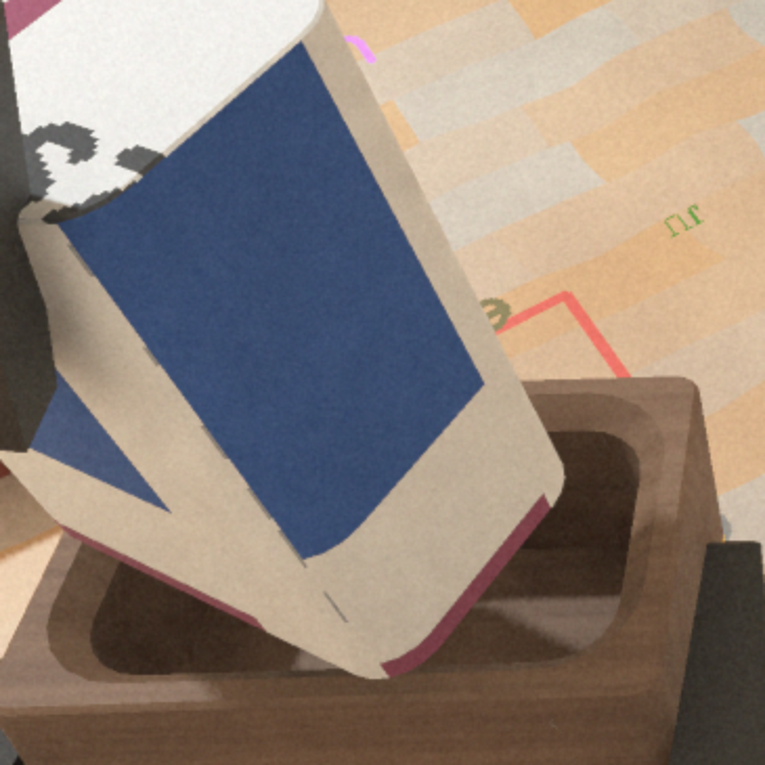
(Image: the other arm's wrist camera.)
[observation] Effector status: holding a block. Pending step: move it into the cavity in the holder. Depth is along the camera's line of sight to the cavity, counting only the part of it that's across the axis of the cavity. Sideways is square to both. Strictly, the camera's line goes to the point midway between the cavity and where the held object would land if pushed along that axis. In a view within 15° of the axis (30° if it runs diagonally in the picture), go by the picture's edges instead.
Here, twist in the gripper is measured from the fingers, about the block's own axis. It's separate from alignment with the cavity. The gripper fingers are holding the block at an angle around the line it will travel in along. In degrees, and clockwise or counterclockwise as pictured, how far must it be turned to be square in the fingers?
29.9 degrees, counterclockwise

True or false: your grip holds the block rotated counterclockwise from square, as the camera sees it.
False

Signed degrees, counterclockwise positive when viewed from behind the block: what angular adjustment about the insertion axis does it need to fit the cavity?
+29.9

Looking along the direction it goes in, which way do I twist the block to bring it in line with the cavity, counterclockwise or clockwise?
Twist it 29.9° counterclockwise.

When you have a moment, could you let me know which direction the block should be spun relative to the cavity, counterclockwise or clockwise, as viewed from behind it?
Counterclockwise

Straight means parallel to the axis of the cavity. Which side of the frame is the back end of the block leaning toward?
Left

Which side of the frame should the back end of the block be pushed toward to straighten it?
Right

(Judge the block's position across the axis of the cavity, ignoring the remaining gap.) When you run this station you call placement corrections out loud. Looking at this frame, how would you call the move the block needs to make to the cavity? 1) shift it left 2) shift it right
2
